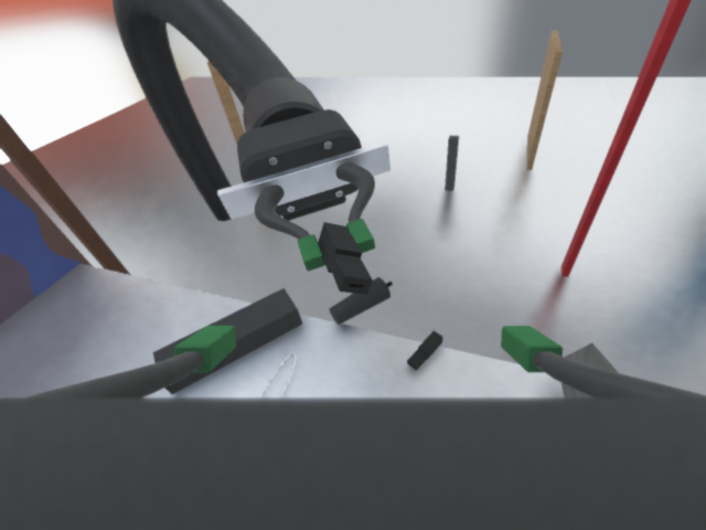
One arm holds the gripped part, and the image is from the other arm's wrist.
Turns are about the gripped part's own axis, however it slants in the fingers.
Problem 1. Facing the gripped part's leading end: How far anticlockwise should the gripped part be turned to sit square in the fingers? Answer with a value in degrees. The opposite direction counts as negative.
31.4
